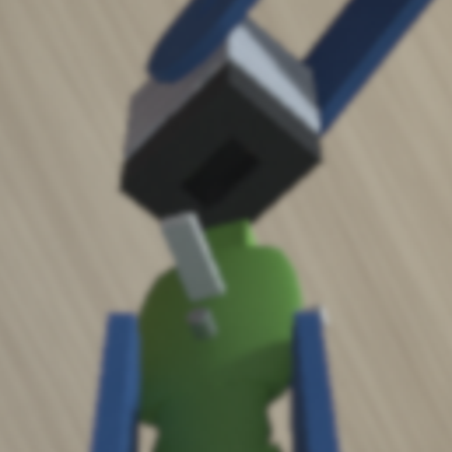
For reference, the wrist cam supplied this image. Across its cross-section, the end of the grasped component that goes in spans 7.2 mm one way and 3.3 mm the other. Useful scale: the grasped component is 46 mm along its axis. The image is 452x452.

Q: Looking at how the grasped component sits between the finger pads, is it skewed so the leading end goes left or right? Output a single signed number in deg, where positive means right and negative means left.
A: +1.6

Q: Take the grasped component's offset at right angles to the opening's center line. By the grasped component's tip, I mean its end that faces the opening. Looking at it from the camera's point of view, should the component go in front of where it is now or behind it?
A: front

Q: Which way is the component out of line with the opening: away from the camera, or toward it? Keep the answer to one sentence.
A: It is out of line away from the camera.

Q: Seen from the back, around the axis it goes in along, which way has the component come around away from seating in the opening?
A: Clockwise

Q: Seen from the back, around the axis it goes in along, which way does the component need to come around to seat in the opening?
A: Counterclockwise

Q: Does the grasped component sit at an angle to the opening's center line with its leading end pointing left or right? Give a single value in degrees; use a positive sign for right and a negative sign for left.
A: +1.3

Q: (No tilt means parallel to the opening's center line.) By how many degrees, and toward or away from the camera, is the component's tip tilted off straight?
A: 3.3 degrees, toward the camera.

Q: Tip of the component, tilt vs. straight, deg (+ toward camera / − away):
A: 3.3°

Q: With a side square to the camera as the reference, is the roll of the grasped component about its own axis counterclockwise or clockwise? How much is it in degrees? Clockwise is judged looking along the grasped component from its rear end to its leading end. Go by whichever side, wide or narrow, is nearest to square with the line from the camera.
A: Counterclockwise, 20.4°

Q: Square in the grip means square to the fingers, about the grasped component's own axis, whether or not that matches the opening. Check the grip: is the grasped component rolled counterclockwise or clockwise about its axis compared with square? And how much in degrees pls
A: Counterclockwise, 18.5°

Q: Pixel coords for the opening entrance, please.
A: [220, 176]

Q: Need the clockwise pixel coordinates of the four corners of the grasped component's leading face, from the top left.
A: [180, 236], [247, 218], [257, 244], [191, 261]

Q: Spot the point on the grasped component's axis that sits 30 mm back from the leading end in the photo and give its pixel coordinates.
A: [211, 444]

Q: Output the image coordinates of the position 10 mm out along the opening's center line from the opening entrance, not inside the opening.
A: [220, 225]

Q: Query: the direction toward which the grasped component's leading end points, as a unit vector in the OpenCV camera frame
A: [0.00, -0.65, 0.76]

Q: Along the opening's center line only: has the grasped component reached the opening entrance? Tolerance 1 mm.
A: No

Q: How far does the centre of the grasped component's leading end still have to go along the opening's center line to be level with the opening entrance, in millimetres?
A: 6.5 mm

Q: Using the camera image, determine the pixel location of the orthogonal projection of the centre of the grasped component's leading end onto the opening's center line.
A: [220, 207]

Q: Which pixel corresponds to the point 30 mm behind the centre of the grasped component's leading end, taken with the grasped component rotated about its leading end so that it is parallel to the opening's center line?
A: [219, 429]

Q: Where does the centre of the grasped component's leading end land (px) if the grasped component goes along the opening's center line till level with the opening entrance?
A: [219, 207]
